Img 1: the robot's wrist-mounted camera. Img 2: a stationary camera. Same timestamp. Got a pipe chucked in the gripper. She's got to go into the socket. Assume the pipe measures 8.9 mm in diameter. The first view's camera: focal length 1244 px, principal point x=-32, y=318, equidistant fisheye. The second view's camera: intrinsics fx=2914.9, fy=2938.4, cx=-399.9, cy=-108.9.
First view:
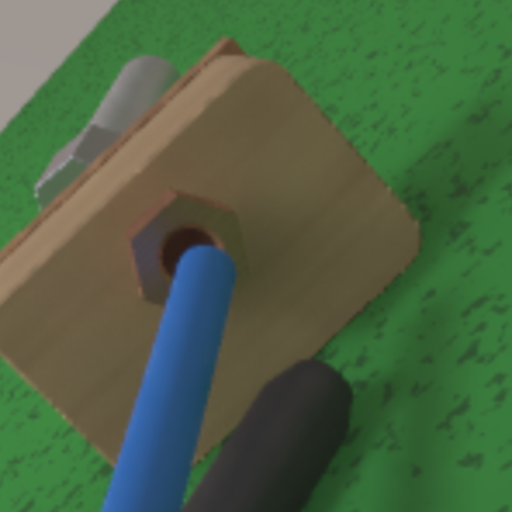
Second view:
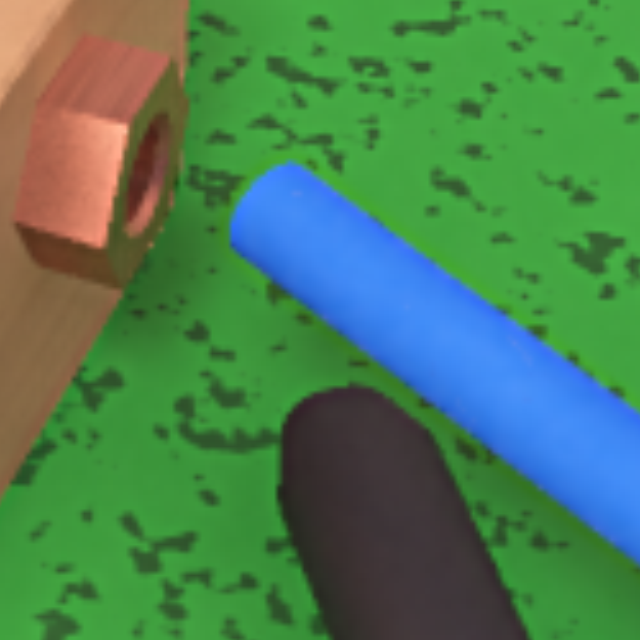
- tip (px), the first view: x=207, y=271
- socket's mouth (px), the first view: x=190, y=257
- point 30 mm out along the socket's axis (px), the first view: x=228, y=300
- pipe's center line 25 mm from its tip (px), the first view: x=181, y=367
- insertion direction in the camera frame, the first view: [0.01, -0.24, 0.97]
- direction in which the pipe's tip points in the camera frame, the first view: [0.29, -0.55, 0.78]
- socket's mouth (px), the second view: x=148, y=174
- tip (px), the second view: x=269, y=209
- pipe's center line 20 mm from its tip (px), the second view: x=453, y=348
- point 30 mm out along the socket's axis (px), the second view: x=507, y=273
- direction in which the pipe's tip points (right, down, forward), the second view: [-0.56, -0.46, 0.69]
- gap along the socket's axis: 10.4 mm
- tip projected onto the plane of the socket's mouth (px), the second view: x=149, y=176
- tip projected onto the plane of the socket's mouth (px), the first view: x=195, y=257

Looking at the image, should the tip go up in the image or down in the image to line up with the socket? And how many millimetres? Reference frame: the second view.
0.2 mm up

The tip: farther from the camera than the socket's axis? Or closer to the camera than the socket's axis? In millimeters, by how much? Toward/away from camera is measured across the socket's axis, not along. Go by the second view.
0.7 mm farther

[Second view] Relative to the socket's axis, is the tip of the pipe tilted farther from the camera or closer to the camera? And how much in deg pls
19 degrees farther

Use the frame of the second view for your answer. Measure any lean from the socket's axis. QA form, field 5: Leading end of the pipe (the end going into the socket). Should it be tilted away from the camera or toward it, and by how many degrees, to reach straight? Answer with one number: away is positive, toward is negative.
-19°

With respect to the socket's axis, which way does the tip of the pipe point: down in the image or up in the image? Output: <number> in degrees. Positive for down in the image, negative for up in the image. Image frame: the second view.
-19

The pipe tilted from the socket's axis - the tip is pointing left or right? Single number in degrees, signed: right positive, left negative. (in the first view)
17

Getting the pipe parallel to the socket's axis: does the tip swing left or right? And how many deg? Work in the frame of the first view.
17 degrees left
